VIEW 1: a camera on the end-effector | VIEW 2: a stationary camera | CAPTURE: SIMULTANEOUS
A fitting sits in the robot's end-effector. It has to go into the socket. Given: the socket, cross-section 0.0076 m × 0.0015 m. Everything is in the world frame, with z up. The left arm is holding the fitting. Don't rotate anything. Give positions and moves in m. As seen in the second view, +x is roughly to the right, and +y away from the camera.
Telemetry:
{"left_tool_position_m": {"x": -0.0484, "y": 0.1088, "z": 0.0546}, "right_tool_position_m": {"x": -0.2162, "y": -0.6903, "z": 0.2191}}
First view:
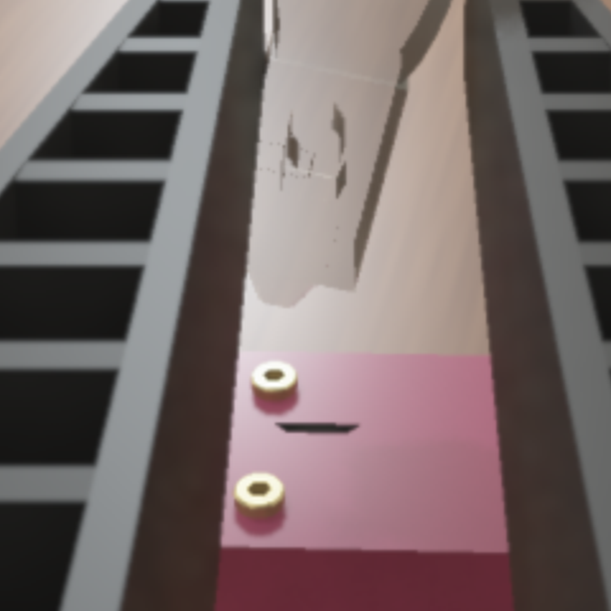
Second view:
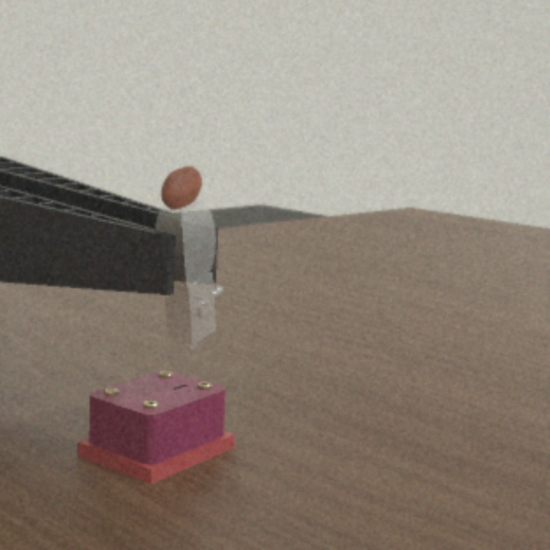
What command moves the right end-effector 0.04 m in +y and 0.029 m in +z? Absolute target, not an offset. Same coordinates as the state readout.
{"x": -0.2162, "y": -0.6503, "z": 0.2481}
